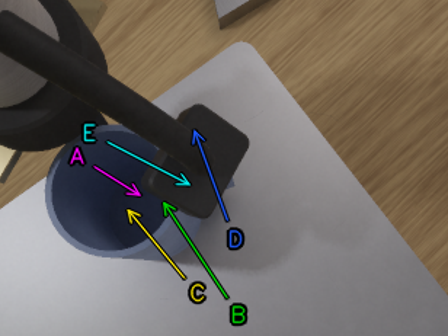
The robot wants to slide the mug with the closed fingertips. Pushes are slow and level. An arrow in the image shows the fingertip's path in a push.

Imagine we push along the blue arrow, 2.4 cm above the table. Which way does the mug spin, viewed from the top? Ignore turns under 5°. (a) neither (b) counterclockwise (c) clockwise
b
